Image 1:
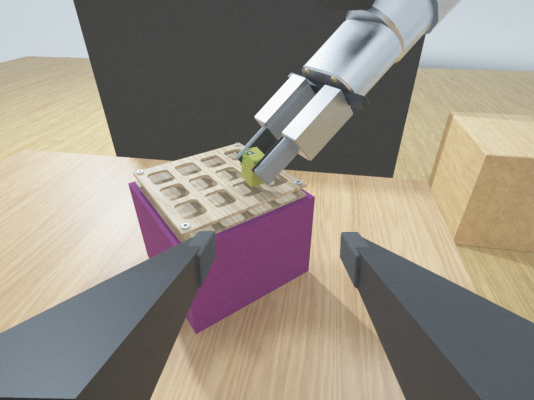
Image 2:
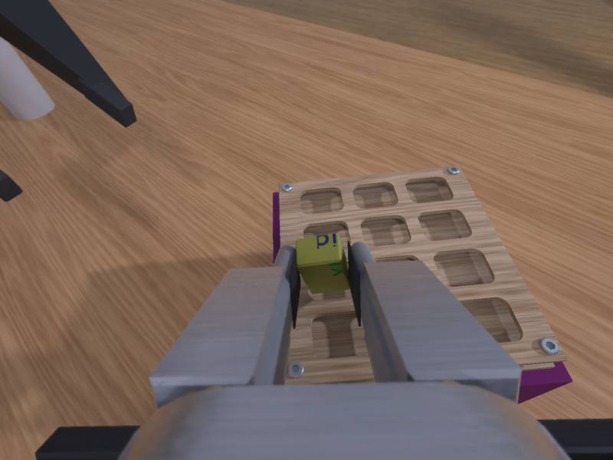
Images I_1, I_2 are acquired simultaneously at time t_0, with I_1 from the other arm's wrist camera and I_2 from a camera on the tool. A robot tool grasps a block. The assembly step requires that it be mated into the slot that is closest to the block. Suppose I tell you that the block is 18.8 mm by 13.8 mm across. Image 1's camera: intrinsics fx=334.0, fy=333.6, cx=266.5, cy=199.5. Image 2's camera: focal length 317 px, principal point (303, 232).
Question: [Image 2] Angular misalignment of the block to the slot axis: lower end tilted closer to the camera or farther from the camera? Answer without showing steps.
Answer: farther
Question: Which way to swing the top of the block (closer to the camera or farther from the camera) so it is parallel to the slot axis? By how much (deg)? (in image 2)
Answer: 3° farther
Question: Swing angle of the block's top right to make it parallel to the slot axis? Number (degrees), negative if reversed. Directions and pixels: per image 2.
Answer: 10
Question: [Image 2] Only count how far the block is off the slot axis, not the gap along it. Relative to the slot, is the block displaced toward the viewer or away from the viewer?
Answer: Toward the viewer
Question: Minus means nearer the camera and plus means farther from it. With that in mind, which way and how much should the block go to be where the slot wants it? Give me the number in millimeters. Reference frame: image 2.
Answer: +4 mm
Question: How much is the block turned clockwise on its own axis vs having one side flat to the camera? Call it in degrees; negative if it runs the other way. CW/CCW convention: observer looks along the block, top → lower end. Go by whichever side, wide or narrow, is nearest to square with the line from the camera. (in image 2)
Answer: 17
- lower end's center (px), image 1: (252, 180)
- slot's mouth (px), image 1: (247, 187)
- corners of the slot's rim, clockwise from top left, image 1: (230, 185), (249, 178), (265, 190), (245, 197)
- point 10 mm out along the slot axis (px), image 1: (247, 178)
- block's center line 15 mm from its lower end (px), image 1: (253, 166)
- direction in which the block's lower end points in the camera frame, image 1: [-0.13, 0.76, 0.64]
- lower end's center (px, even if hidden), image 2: (329, 279)
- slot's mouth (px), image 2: (332, 279)
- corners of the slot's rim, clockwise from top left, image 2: (305, 264), (354, 260), (361, 295), (308, 300)
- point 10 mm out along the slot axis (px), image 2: (332, 269)
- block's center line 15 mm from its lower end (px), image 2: (323, 264)
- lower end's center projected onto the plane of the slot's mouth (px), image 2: (330, 286)
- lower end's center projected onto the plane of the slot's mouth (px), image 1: (252, 187)
